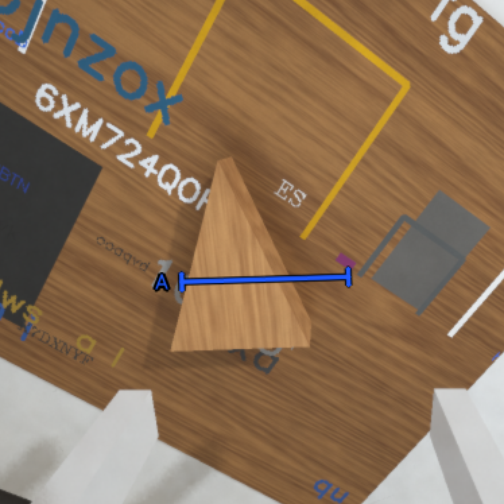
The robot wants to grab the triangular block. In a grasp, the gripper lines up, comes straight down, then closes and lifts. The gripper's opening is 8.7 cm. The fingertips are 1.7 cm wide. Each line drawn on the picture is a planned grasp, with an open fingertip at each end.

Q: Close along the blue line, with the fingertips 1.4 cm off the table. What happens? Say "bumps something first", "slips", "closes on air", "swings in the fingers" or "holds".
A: holds
